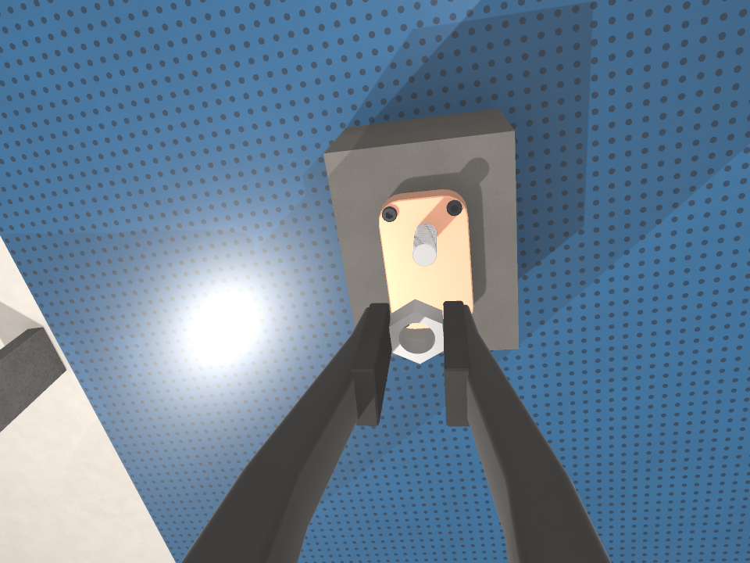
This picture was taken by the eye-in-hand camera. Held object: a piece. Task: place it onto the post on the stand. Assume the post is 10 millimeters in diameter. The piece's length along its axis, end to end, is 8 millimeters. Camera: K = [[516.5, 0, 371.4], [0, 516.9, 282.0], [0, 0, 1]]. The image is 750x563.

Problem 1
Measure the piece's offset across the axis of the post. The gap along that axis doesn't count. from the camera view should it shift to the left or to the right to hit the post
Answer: to the right
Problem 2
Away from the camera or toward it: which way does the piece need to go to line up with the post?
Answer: toward
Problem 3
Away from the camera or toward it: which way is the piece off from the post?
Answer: away
